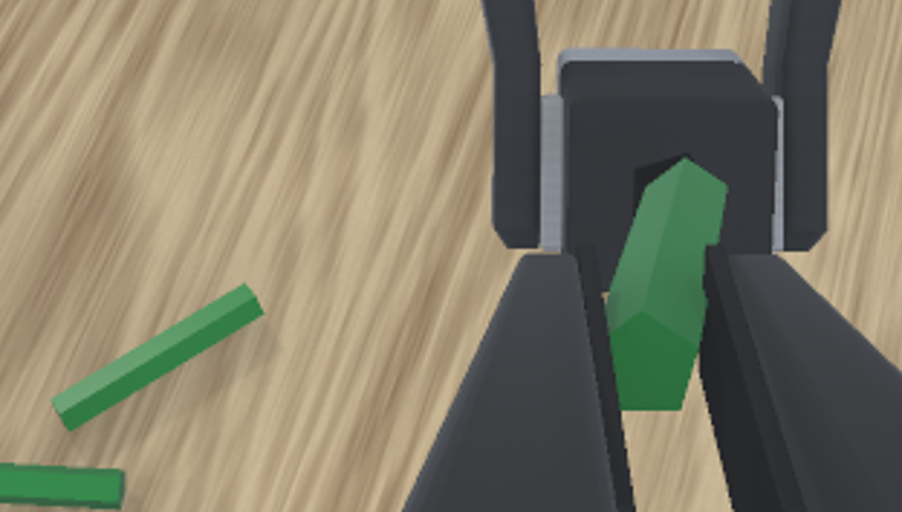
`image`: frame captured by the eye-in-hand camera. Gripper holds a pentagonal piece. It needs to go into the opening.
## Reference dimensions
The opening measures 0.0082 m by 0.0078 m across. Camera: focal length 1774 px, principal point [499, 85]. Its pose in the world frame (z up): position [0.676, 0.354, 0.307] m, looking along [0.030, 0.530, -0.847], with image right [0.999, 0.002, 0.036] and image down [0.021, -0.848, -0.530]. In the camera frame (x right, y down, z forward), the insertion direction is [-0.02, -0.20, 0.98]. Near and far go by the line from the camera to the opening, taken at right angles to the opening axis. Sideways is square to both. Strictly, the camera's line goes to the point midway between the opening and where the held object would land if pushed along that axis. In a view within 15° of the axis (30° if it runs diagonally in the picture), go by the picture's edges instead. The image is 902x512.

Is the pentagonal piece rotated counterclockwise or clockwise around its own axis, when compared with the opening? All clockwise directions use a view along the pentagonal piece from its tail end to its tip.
Counterclockwise

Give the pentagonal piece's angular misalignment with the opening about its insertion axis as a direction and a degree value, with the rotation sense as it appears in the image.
anticlockwise 23 deg

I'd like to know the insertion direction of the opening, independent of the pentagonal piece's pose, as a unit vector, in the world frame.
[0.01, 0.69, -0.72]

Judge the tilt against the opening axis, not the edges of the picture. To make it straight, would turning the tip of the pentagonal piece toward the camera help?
Yes

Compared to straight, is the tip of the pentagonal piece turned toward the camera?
No

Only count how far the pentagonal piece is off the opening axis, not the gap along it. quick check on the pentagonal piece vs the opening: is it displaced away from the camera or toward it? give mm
toward the camera, 2.7 mm

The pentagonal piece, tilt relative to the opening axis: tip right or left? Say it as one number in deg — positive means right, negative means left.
10

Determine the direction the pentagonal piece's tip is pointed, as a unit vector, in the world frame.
[0.19, 0.68, -0.71]

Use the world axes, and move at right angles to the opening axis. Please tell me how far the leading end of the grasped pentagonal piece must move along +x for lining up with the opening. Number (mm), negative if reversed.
0.1

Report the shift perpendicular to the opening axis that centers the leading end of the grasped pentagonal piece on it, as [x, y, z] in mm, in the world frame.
[0.1, -2.1, -2.0]
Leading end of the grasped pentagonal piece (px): [687, 199]
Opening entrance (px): [671, 196]
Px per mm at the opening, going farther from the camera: 10.5
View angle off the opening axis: 17°
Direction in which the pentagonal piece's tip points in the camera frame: [0.17, -0.20, 0.97]
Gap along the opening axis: 11.3 mm
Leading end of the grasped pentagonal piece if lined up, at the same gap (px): [686, 232]
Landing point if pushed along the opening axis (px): [672, 166]
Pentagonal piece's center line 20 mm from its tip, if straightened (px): [719, 271]
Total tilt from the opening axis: 11°
